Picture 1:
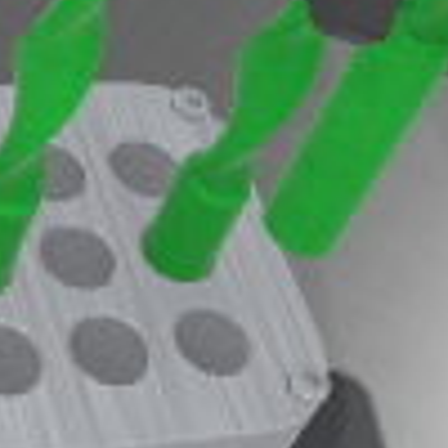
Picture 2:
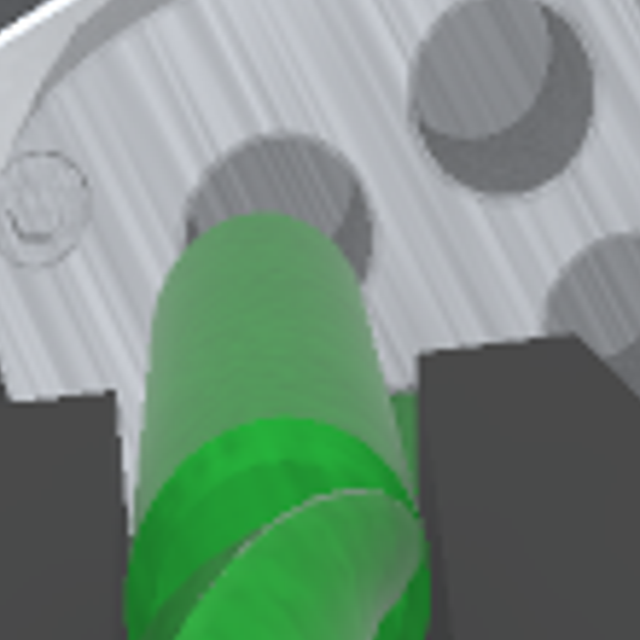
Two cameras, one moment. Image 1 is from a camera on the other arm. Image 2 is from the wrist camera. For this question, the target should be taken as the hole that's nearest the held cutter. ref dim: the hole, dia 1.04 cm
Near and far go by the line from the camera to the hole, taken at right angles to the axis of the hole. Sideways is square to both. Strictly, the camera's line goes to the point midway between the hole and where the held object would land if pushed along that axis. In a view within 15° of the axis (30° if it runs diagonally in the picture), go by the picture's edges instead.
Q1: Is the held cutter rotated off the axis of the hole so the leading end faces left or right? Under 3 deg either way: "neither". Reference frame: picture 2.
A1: neither
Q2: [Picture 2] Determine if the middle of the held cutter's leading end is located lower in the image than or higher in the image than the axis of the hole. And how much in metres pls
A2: Higher, 0.0013 m
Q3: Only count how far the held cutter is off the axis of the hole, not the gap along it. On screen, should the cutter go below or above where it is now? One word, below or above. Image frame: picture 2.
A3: below
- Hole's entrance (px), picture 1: [213, 339]
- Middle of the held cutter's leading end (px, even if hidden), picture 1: [297, 230]
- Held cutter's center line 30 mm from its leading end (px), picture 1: [402, 56]
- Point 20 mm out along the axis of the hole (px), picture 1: [269, 244]
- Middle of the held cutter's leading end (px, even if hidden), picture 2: [258, 328]
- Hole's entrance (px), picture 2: [278, 244]
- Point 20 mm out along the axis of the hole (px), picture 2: [290, 332]
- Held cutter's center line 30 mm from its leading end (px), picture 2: [275, 544]
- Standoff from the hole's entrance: 0.0254 m
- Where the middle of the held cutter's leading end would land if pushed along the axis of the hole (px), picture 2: [250, 217]
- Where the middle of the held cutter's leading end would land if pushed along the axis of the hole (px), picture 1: [223, 351]
